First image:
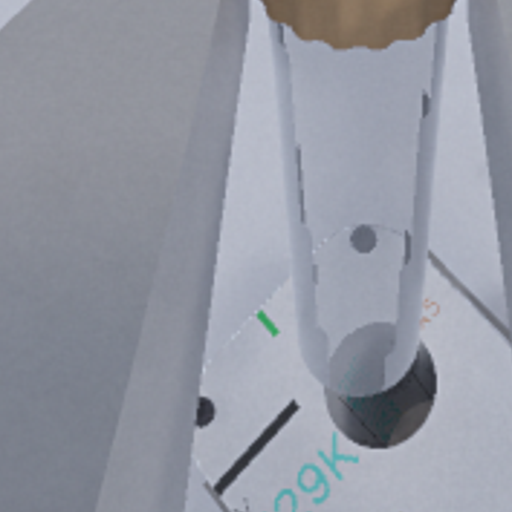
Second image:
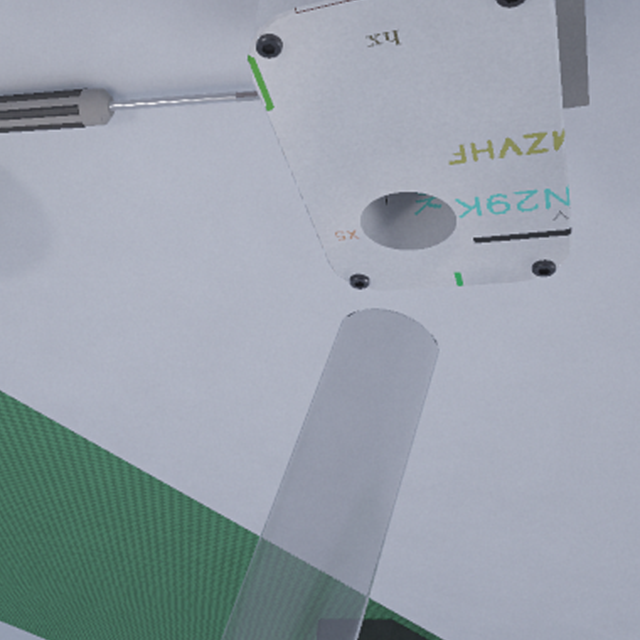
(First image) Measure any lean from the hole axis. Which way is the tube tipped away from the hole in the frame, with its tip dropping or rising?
dropping
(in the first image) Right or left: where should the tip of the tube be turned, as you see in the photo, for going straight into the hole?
right
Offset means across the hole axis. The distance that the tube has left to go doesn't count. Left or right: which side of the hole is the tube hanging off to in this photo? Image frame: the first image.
right
